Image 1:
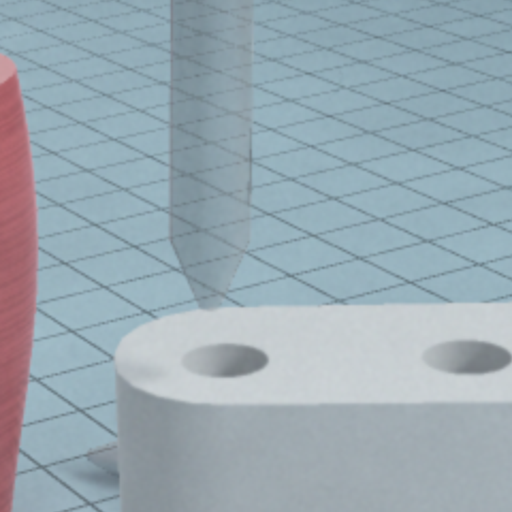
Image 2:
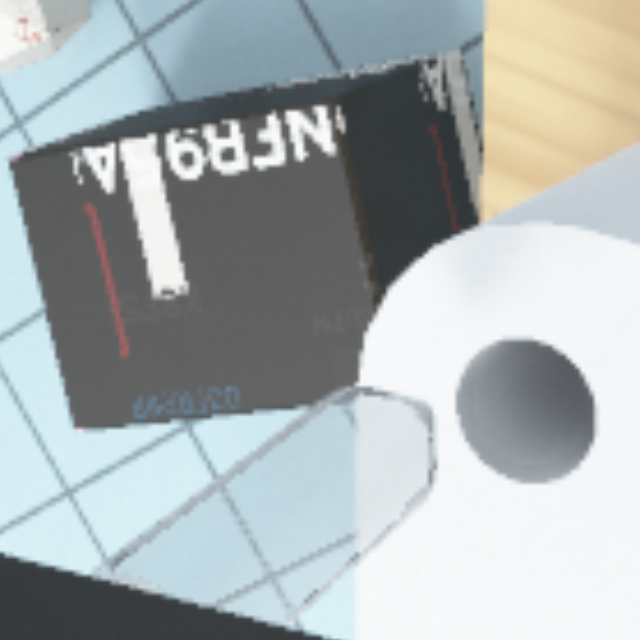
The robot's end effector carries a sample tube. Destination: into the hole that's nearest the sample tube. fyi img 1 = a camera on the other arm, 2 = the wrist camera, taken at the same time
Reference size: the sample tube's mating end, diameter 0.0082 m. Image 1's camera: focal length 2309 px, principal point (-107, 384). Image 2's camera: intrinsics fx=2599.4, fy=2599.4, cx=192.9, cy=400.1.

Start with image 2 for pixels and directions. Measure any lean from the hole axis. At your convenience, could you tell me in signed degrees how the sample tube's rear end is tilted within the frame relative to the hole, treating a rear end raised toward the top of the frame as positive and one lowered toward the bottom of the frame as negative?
-2°

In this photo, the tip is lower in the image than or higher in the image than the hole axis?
higher

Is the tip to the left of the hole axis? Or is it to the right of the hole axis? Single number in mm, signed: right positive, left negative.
-3.6
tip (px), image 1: (209, 307)
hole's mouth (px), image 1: (224, 360)
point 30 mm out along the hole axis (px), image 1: (218, 85)
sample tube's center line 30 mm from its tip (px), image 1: (212, 18)
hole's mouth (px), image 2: (525, 411)
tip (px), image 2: (418, 415)
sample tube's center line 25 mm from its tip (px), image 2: (229, 569)
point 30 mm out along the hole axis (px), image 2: (288, 572)
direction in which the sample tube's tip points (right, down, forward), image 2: [0.45, -0.30, 0.84]
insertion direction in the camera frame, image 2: [0.51, -0.27, 0.82]
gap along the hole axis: 7.4 mm
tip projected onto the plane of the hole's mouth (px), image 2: (471, 381)
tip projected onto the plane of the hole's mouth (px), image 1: (211, 374)

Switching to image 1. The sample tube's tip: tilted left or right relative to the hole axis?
left
